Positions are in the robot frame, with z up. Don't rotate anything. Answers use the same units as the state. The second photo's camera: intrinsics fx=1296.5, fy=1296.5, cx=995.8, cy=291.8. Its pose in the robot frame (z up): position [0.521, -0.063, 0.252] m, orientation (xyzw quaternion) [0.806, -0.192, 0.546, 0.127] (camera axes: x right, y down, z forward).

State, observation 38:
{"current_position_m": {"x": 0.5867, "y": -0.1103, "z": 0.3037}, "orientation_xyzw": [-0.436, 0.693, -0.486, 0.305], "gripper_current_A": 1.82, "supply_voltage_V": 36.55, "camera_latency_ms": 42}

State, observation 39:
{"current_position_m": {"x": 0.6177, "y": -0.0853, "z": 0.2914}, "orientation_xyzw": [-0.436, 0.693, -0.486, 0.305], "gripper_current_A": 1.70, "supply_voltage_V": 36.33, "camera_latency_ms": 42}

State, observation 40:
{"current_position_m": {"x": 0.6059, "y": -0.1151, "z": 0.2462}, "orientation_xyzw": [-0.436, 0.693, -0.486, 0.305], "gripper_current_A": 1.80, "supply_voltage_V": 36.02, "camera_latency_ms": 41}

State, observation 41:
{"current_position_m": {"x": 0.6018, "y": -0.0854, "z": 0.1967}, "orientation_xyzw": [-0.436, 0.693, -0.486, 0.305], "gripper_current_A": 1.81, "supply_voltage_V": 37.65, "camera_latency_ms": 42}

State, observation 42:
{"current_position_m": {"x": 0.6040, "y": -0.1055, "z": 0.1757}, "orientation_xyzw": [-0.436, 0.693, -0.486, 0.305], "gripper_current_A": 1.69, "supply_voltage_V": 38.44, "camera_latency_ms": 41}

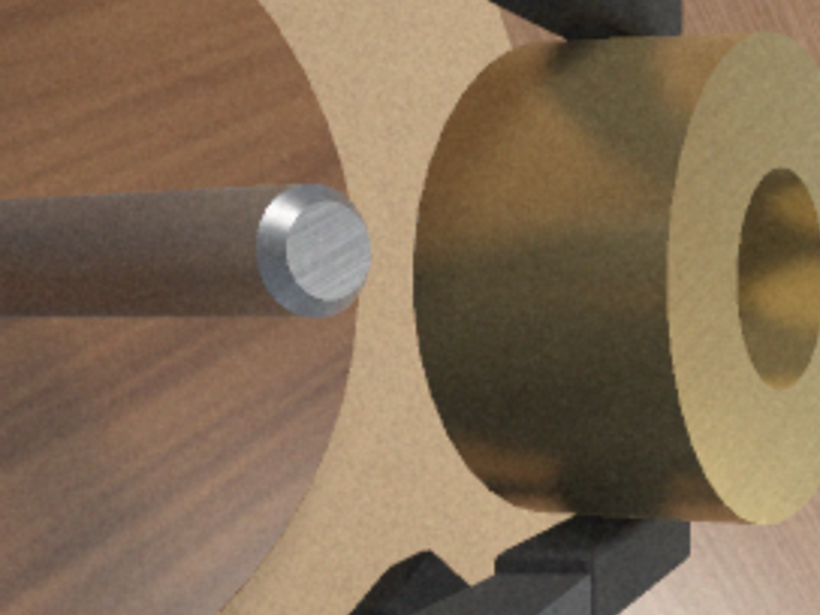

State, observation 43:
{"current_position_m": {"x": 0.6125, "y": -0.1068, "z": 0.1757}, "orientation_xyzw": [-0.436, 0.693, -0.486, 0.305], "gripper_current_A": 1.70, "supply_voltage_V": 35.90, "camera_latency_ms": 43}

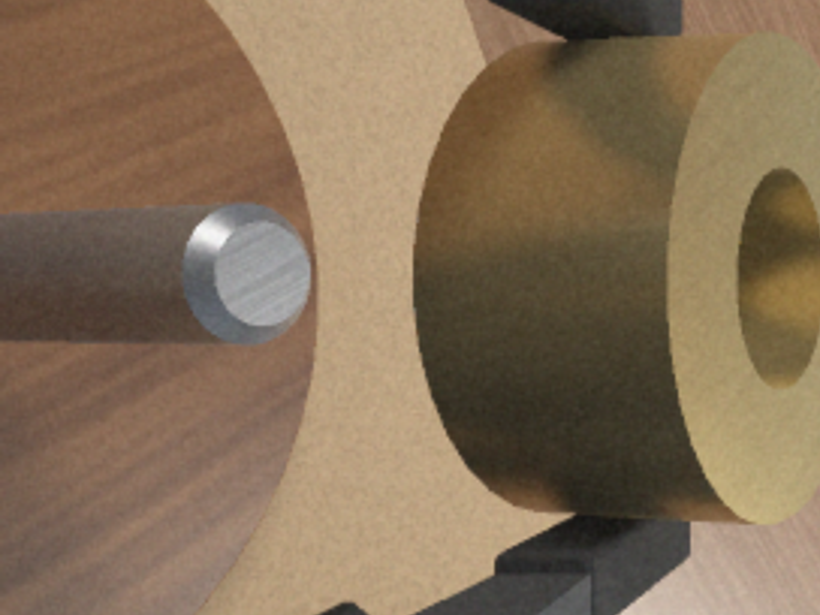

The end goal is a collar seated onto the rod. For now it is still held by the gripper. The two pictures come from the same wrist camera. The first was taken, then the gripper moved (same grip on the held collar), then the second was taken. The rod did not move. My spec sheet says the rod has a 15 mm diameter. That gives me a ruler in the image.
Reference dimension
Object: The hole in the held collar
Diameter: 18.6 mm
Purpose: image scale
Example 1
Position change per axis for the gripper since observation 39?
{"x": -0.0052, "y": -0.0215, "z": -0.1157}
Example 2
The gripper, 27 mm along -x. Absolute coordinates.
{"x": 0.5855, "y": -0.1068, "z": 0.1757}
